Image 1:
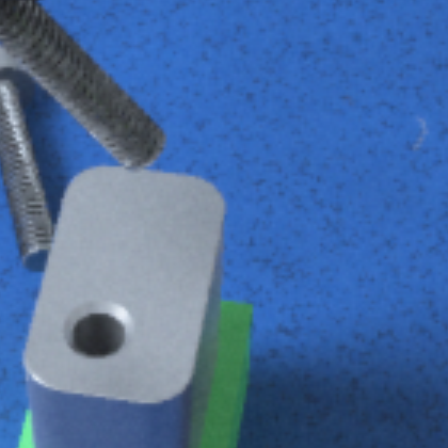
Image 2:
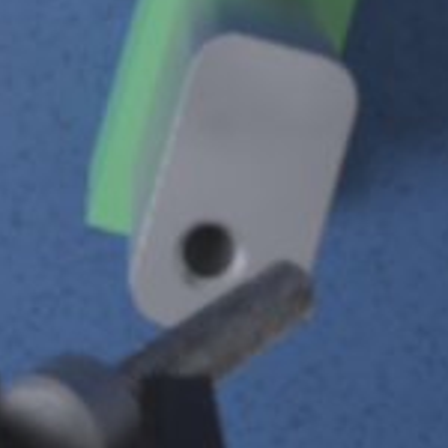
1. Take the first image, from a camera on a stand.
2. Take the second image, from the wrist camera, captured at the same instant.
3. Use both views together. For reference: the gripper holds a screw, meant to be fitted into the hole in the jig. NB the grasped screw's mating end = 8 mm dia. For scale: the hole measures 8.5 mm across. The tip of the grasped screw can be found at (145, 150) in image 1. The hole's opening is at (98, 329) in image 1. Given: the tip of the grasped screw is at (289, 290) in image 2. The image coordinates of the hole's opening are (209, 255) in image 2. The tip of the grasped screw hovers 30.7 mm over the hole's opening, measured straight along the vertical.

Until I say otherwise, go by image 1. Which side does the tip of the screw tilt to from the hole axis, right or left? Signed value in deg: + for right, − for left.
35
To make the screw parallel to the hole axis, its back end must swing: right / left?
right
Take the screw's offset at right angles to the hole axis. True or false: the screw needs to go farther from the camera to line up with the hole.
False
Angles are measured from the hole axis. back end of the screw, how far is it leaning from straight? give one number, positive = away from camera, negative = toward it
+4°
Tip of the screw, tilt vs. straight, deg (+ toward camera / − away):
4°
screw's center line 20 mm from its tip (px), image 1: (63, 68)
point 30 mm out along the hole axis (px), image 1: (93, 208)
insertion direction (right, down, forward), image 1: [0.04, 0.53, 0.85]
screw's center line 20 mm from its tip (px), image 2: (212, 343)
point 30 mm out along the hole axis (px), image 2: (224, 361)
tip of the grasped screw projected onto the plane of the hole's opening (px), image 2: (264, 192)
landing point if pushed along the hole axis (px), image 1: (146, 277)
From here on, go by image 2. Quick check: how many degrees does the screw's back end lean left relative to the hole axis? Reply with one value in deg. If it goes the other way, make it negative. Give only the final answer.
32
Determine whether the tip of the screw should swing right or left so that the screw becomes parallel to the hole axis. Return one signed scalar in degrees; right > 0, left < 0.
-32
